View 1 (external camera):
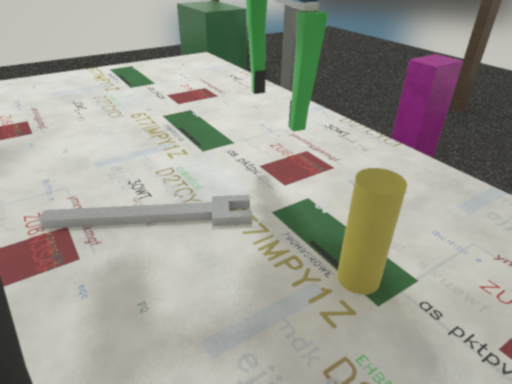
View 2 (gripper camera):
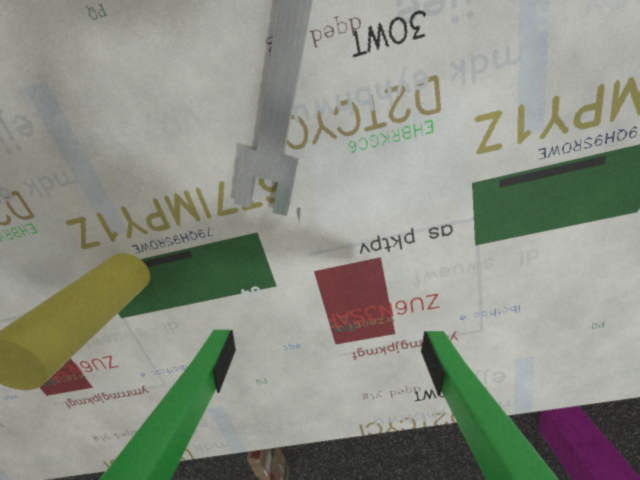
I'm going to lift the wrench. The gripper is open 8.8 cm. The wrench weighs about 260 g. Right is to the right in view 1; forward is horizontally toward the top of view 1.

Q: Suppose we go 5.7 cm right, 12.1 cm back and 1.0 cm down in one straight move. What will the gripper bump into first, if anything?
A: The cylinder
